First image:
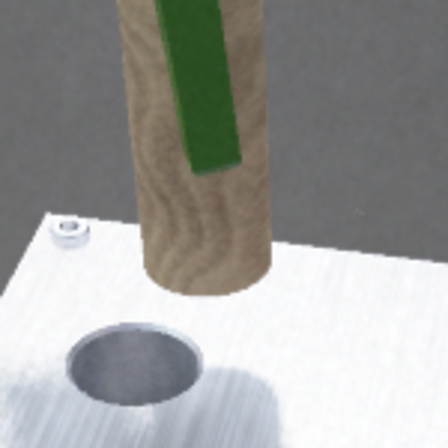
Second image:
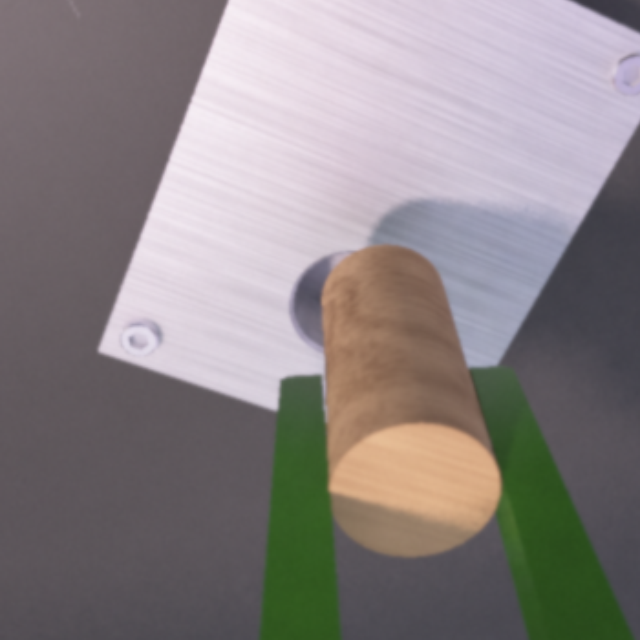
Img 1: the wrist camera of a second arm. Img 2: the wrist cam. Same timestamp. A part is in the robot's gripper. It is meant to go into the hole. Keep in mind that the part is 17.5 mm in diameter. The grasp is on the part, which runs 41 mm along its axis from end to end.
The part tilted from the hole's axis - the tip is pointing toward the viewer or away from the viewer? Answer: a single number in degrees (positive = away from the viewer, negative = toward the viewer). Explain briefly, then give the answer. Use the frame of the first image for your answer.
Tip at (207, 261)
10 mm back along its center line: (203, 196)
If it were straight, that would be at (206, 197)
The difference has a component of 0.8 px away from the viewer
At about 4.04 px/mm, that's 0.8 / 4.04 = 0.2 mm
Its rear end leans asin(0.2 / 10) = 1° that way, so its tip points toward the viewer
Final answer: -1
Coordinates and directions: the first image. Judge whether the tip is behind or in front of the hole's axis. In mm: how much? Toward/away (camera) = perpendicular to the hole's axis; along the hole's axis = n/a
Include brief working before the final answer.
The first image: tip at (207, 261), hole at (134, 362)
The second image: tip at (383, 299), hole at (349, 306)
Let g be the gap along the axis, d the offset away from the first image's camera, and s the offset to the right in the first image
s ≈ 10.8 mm
In the first image it looks 13.3 mm out along the axis: 0.8 g + 0.6 d - 0.02 s = 13.3
In the second image it looks 4.9 mm across the axis (right is positive): -0.95 d + 0.3 s = 4.9
Solving: g = 18.2 mm, d = -1.7 mm
Final answer: 1.7 mm in front
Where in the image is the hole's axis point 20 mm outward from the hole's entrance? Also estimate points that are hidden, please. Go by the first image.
(127, 244)
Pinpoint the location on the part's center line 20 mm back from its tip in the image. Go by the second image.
(396, 379)
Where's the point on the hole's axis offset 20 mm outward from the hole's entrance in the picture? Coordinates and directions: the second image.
(359, 369)
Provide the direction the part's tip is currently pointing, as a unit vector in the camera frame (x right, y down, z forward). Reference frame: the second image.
[-0.02, -0.46, 0.89]
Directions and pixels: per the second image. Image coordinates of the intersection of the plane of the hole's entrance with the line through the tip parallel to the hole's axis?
(371, 248)
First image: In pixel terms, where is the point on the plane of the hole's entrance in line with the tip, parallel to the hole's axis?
(209, 368)
